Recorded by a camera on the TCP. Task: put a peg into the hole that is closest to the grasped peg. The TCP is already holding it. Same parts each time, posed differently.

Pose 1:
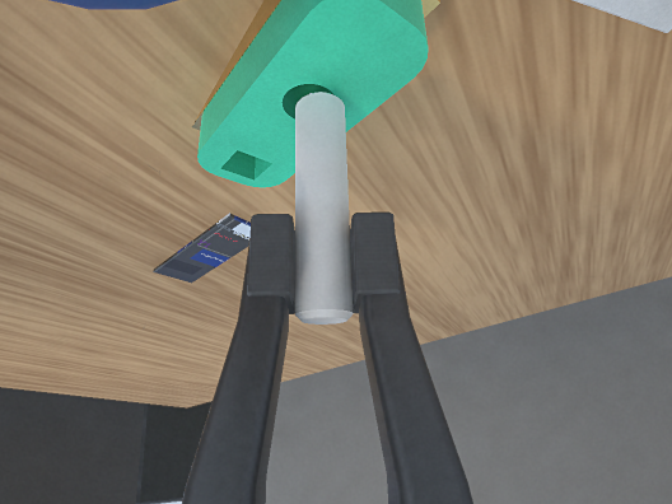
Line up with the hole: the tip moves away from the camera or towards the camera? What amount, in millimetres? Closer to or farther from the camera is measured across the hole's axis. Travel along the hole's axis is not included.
1.0 mm away
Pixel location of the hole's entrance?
[309, 104]
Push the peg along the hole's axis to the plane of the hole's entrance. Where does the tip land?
[320, 101]
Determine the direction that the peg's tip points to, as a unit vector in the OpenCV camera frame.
[-0.02, -0.95, 0.32]

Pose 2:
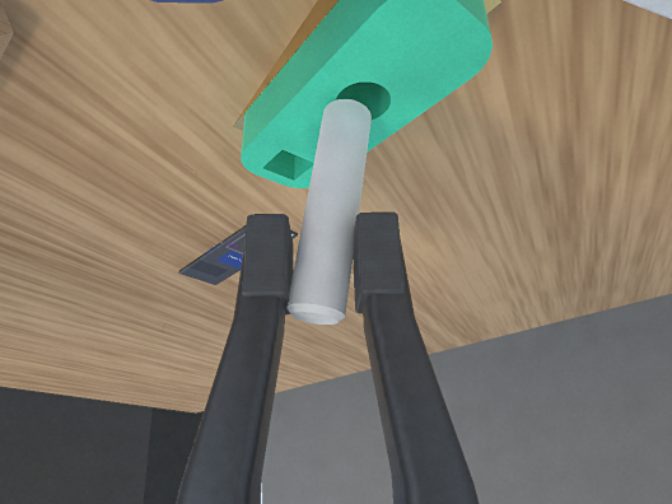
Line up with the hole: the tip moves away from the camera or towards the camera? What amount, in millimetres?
2.4 mm towards
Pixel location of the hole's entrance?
[362, 102]
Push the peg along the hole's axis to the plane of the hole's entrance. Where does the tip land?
[347, 109]
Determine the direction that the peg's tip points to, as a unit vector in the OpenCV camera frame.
[0.15, -0.91, 0.38]

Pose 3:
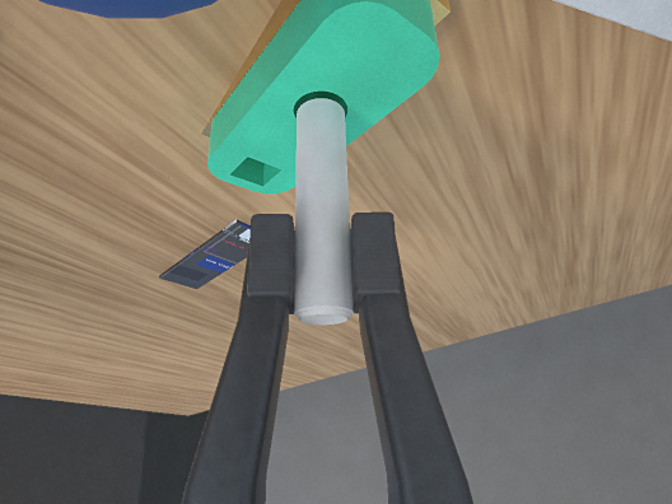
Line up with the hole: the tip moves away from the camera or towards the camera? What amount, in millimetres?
0.0 mm
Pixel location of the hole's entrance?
[320, 111]
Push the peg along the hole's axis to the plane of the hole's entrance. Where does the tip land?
[320, 111]
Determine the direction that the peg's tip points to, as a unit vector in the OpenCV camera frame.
[-0.01, -0.92, 0.39]

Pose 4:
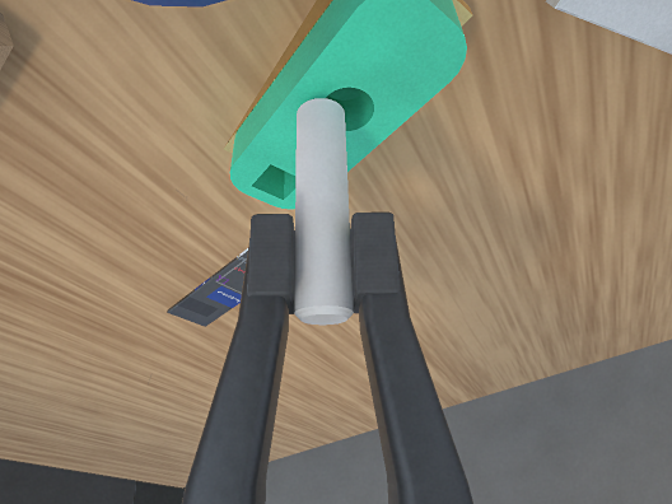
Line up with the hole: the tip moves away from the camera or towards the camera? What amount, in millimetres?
1.3 mm away
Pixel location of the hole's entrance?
[347, 110]
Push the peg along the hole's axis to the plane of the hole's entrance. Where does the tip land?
[320, 108]
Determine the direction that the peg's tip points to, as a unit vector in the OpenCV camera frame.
[-0.01, -0.92, 0.39]
